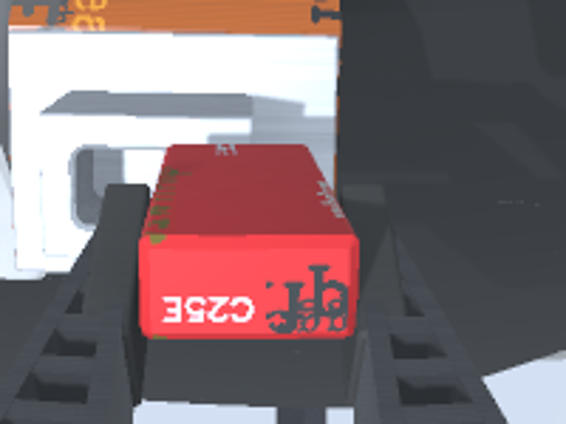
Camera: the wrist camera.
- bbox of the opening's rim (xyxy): [73, 149, 216, 230]
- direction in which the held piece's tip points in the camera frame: [-0.03, -0.09, 1.00]
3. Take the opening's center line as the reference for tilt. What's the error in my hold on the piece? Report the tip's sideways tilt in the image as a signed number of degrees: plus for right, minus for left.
-2°
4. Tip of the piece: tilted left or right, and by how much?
Left by 2°
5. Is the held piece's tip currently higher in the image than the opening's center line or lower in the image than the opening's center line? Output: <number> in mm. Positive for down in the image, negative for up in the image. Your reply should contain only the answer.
-5.9
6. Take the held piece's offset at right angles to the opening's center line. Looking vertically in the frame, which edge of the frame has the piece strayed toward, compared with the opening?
The top edge
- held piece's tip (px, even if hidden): [237, 178]
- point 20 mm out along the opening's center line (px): [129, 222]
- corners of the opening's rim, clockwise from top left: [73, 149], [216, 153], [215, 230], [75, 226]
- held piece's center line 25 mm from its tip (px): [242, 221]
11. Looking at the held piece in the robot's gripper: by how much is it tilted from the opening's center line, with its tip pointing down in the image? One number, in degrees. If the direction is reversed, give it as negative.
1
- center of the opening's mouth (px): [144, 190]
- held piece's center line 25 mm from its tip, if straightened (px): [235, 224]
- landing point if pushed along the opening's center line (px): [238, 160]
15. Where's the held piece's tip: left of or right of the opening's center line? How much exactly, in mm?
17.2 mm right
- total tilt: 2°
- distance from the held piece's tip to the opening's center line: 18.2 mm
